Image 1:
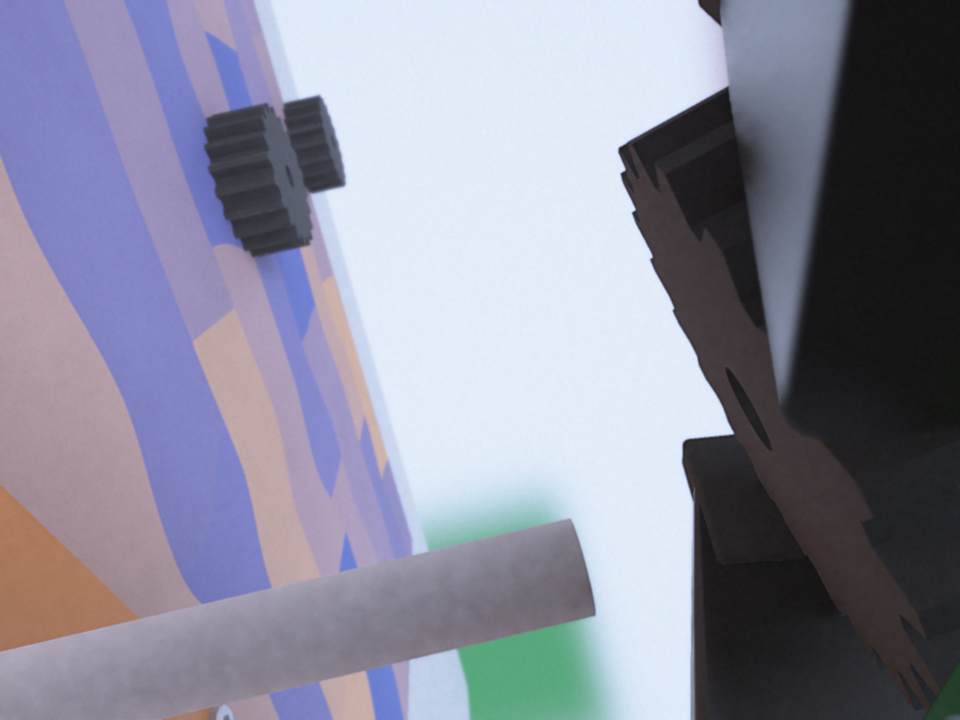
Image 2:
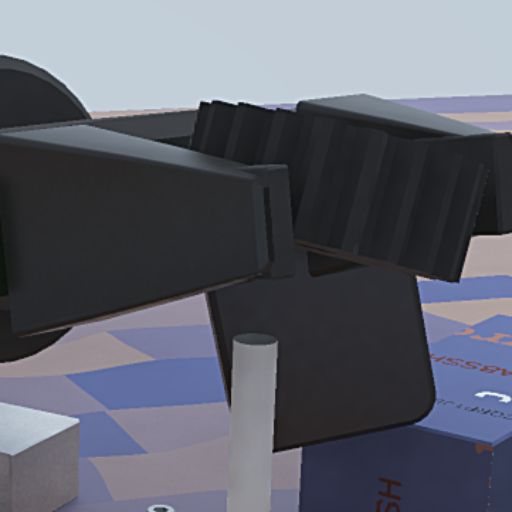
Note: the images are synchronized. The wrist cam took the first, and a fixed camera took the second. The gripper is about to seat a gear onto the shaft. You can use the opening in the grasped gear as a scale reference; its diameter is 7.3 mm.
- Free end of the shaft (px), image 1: [582, 565]
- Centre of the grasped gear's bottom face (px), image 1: [747, 408]
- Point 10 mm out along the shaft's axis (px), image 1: [714, 534]
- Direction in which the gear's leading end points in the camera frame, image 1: [-0.88, 0.44, 0.20]
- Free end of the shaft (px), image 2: [255, 339]
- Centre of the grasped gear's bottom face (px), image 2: [313, 248]
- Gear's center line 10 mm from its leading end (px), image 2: [329, 185]
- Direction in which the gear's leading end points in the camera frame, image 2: [-0.24, 0.97, 0.06]
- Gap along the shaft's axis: 15.7 mm
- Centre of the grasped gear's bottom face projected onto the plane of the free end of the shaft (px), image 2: [308, 345]
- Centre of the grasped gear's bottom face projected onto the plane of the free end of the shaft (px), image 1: [552, 454]
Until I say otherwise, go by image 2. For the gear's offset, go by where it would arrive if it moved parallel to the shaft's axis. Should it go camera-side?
No.
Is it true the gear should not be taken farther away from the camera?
No
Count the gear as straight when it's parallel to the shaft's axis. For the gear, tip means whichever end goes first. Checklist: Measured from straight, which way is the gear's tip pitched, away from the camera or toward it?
The tip is pitched 14.1° toward the camera.
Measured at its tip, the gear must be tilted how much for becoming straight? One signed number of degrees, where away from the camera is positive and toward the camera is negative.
+14.1°
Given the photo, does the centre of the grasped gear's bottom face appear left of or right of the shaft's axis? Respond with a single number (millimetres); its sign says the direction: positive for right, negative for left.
8.3
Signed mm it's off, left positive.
-8.3 mm
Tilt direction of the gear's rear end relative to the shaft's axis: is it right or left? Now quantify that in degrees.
11.7 deg right
